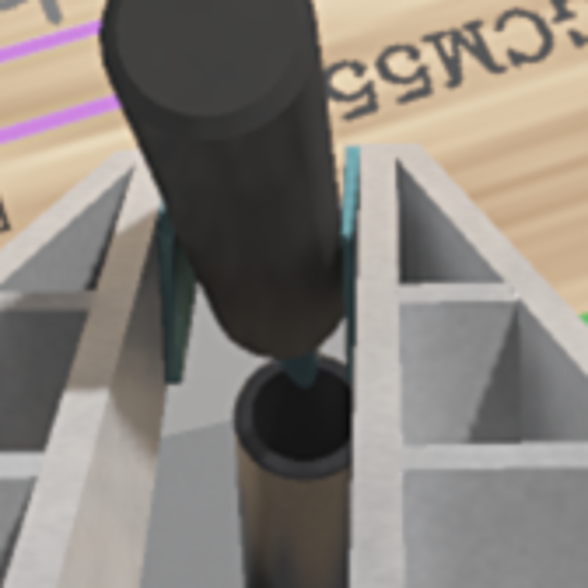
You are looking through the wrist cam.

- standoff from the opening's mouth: 4.3 mm
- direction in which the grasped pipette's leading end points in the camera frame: [0.03, 0.34, 0.94]
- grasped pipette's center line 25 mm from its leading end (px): (292, 334)
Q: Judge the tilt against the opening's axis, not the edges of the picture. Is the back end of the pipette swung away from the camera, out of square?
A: No
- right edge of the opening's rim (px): (359, 412)
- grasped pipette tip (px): (305, 378)
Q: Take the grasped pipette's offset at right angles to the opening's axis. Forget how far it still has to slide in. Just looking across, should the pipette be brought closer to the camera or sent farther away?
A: closer
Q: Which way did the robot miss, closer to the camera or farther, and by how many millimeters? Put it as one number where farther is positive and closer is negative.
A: +1.3 mm
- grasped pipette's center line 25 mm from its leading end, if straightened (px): (302, 233)
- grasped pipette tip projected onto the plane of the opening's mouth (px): (305, 401)
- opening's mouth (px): (305, 413)
